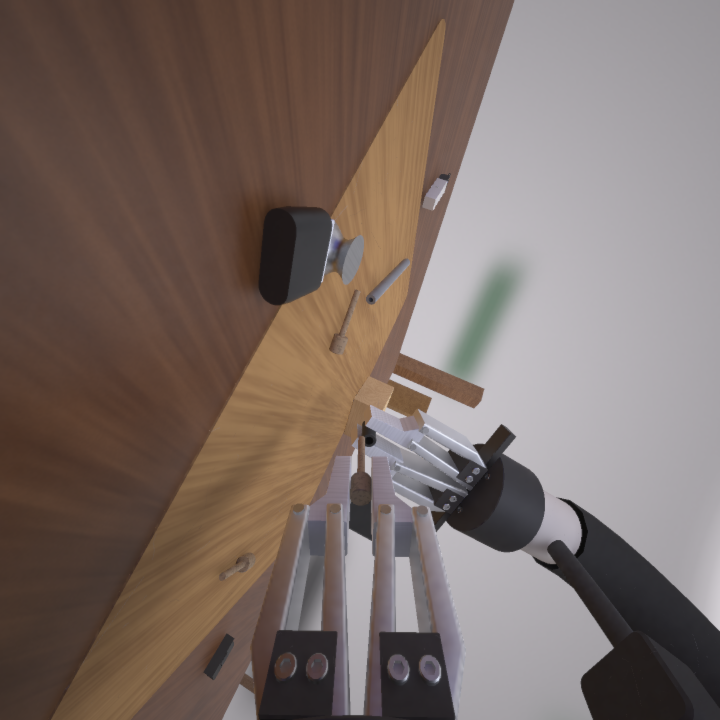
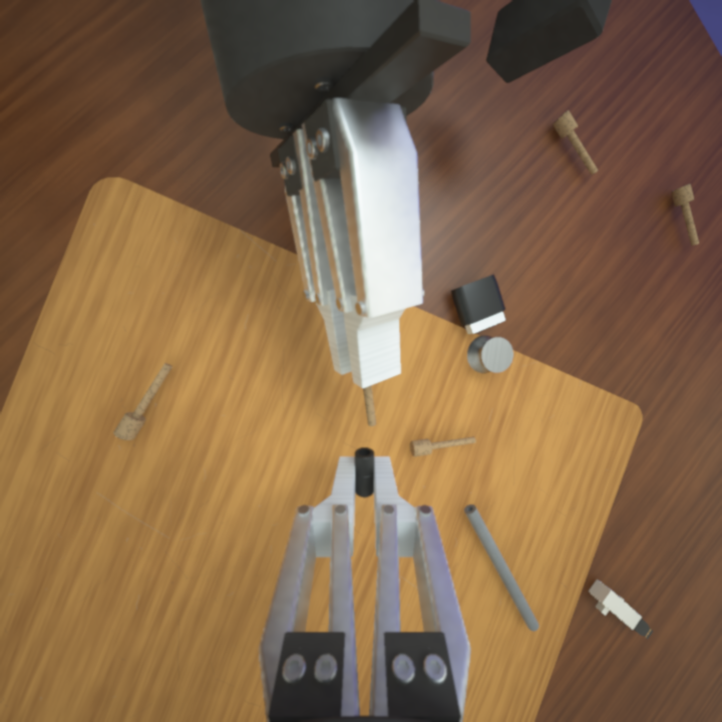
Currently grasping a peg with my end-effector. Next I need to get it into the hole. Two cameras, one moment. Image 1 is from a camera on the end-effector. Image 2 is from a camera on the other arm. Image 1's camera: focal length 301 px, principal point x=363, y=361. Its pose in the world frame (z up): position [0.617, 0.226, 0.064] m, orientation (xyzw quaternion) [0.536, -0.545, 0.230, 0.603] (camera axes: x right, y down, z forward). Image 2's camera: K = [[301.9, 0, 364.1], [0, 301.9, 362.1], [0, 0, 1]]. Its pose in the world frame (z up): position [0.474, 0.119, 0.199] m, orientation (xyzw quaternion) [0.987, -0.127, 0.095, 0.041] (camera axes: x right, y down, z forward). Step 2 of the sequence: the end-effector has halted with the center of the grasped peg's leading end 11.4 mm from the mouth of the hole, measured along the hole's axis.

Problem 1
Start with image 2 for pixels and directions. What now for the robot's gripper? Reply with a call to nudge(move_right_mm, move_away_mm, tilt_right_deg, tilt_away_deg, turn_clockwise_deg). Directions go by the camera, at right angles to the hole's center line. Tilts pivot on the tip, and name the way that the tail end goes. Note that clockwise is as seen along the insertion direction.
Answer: nudge(-3.7, -8.1, 7, 5, 0)
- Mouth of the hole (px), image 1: x=368, y=440
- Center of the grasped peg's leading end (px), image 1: x=361, y=438
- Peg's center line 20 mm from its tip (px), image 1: x=361, y=460
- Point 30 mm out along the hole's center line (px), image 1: x=369, y=466
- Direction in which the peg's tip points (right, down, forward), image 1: [0.01, -0.38, 0.93]
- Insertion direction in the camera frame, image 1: [0.01, -0.24, 0.97]
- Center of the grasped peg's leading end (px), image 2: x=372, y=423
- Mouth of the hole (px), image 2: x=364, y=452
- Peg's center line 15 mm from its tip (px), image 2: x=368, y=398
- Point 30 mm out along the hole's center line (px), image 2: x=364, y=397
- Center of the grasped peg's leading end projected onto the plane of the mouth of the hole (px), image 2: x=371, y=443
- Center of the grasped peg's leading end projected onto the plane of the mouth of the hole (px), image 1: x=362, y=430
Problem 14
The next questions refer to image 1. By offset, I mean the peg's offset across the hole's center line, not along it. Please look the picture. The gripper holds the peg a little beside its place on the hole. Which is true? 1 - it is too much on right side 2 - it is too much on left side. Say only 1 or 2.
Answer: 2
